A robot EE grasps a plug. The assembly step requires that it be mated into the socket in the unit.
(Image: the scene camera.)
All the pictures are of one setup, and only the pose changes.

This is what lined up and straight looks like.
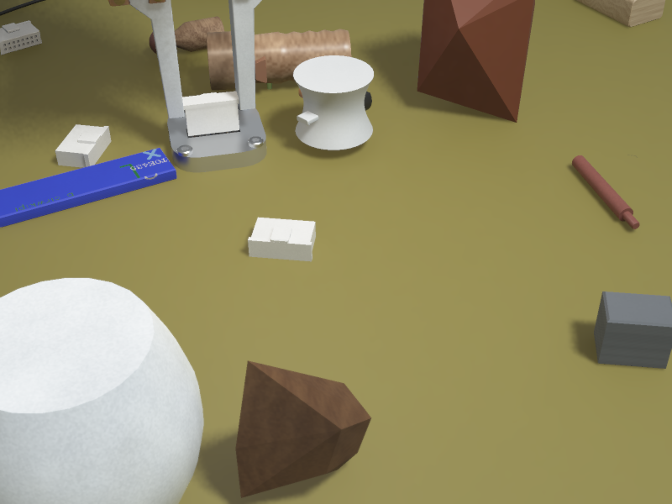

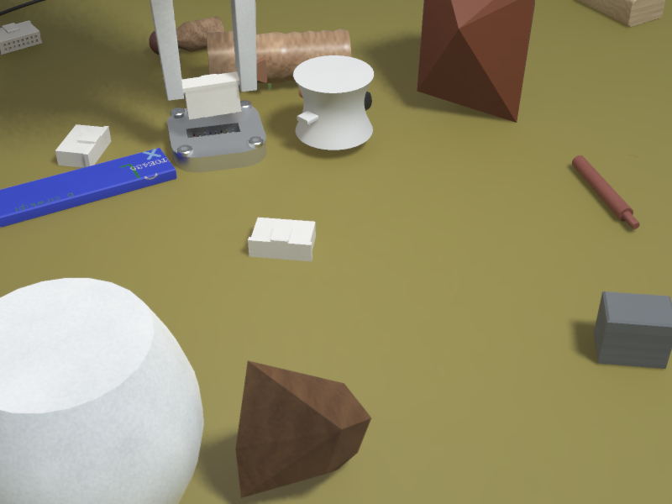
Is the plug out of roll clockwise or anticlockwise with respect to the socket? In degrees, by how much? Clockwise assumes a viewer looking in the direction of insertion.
1 deg anticlockwise
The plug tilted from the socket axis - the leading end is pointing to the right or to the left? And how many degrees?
2 deg right
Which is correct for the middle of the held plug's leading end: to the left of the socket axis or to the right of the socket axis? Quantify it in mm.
1 mm right
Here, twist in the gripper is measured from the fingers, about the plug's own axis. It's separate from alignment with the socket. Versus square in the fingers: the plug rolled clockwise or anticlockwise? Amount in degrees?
0 deg
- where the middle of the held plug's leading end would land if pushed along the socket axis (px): [216, 135]
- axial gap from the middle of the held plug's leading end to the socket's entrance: 12 mm

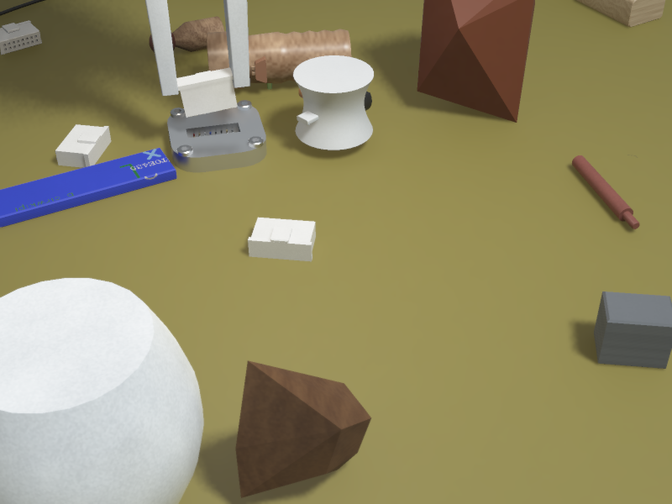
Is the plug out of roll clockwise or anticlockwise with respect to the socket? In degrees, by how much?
0 deg
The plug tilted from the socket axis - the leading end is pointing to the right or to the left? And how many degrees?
6 deg right
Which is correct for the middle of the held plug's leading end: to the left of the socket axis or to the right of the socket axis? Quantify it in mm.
0 mm
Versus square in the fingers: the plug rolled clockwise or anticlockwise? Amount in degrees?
0 deg
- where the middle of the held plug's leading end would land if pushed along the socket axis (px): [213, 130]
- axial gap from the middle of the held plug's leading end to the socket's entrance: 11 mm

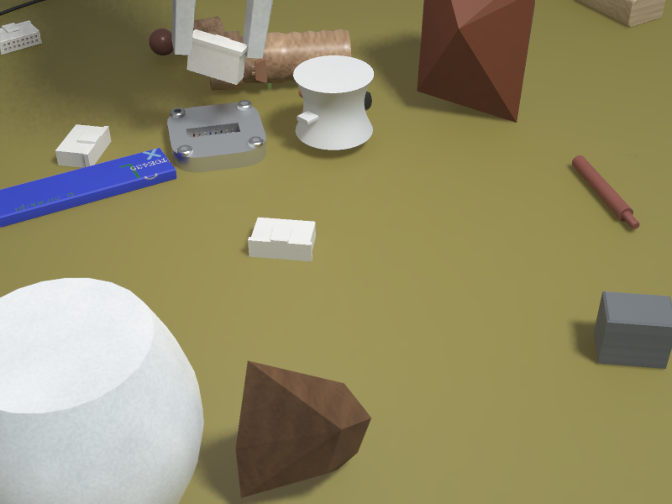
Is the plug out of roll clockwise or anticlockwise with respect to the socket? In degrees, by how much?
31 deg clockwise
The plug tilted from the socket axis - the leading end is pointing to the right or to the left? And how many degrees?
10 deg left
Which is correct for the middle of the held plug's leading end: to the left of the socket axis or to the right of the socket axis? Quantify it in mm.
3 mm right
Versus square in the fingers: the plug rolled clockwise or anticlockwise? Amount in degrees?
31 deg clockwise
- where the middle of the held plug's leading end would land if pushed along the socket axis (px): [220, 134]
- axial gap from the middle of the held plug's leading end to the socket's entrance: 30 mm

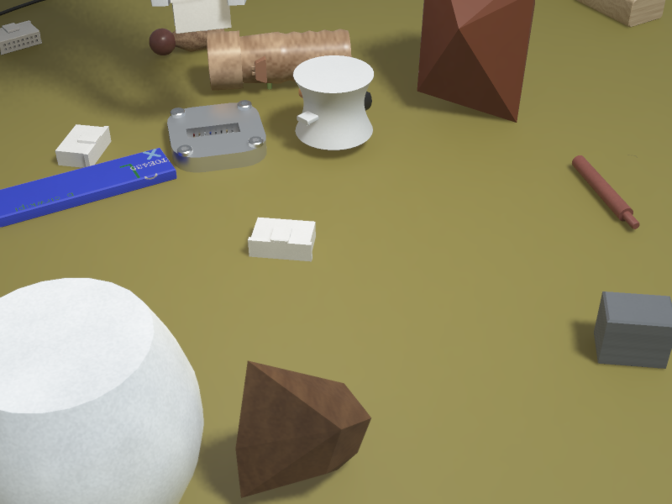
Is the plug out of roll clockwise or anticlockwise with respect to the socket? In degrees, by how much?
0 deg
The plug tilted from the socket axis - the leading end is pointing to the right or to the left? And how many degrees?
0 deg
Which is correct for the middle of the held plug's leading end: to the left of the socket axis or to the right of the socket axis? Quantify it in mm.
0 mm
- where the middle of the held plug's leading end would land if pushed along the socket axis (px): [213, 130]
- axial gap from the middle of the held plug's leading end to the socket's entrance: 50 mm

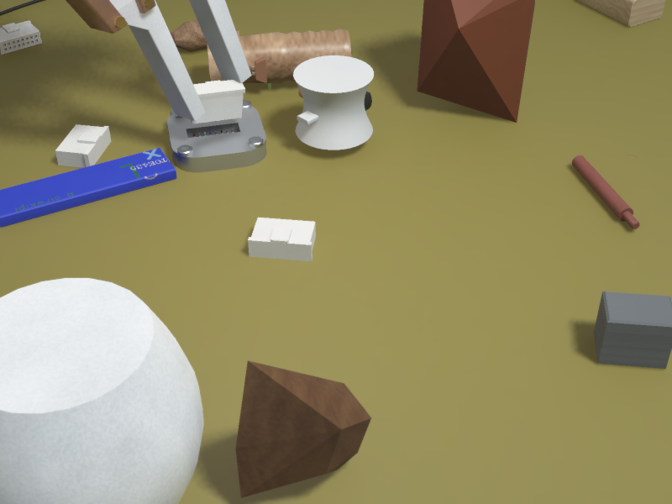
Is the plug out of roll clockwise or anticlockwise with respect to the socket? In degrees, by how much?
10 deg anticlockwise
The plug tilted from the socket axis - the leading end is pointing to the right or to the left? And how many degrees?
6 deg left
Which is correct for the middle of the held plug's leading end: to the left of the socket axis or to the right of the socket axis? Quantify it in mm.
1 mm right
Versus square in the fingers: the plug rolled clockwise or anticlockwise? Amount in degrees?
28 deg clockwise
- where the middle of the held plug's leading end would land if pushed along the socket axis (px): [215, 127]
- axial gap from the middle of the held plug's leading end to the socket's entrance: 5 mm

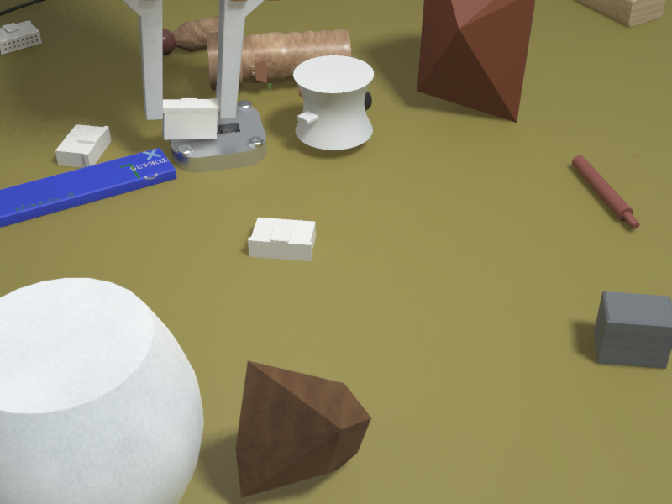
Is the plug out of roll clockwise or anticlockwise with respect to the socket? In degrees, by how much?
1 deg anticlockwise
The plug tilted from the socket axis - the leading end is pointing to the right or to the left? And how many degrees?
7 deg left
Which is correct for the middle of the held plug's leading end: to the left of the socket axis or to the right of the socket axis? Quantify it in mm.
11 mm left
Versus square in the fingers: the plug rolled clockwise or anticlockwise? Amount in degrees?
0 deg
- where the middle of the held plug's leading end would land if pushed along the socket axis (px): [190, 140]
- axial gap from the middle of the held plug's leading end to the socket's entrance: 3 mm
